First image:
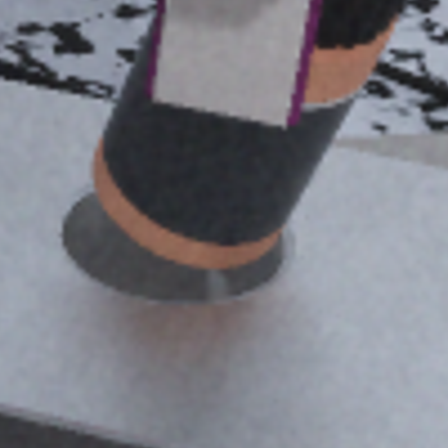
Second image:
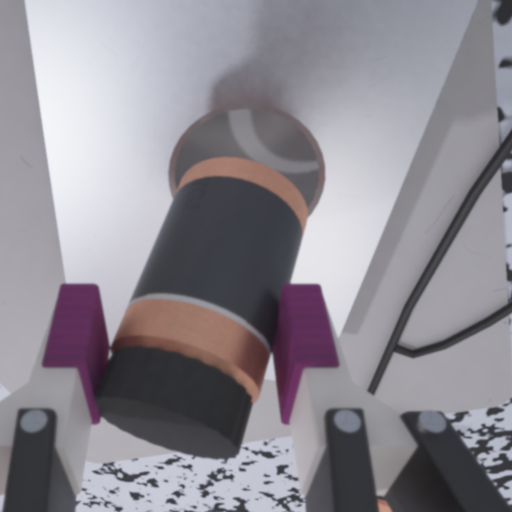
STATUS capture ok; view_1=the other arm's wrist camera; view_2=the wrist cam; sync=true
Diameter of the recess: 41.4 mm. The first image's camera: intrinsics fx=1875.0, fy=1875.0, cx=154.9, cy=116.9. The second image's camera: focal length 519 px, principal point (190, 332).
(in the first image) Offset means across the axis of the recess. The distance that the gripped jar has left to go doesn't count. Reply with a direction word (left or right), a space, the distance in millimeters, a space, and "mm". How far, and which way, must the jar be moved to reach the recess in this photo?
left 1.4 mm
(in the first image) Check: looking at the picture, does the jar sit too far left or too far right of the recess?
Too far right
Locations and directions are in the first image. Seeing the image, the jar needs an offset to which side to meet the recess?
The left
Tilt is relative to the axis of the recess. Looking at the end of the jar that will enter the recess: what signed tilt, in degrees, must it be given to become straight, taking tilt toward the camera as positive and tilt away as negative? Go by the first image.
14°
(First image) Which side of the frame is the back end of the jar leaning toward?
Right
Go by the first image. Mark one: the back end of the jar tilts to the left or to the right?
right
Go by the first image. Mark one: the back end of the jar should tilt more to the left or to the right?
left
